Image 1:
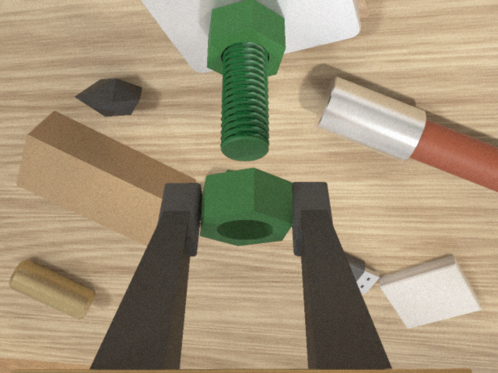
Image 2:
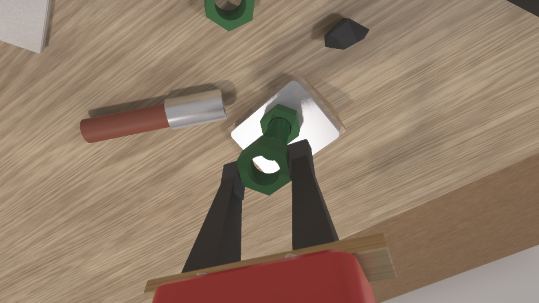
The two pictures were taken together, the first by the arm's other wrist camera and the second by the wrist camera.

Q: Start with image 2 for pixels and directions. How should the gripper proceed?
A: It's lined up and straight, so slide it straight on.
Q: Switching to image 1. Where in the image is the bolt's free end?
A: [244, 150]
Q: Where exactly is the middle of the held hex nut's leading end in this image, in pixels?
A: [245, 188]
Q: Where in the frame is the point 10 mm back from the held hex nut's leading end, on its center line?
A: [245, 218]
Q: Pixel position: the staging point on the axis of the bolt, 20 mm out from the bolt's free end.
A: [244, 208]
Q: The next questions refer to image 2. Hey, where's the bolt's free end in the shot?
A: [271, 149]
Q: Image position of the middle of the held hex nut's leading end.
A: [267, 159]
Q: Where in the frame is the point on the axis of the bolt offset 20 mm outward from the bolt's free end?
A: [265, 164]
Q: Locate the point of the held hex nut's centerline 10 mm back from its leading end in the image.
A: [264, 167]
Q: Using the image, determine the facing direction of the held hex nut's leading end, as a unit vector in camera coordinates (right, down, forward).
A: [0.15, -0.41, 0.90]
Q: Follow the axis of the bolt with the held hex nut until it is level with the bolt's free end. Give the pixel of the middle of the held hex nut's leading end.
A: [271, 149]
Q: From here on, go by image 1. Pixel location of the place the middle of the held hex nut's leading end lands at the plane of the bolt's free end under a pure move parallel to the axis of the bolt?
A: [245, 150]
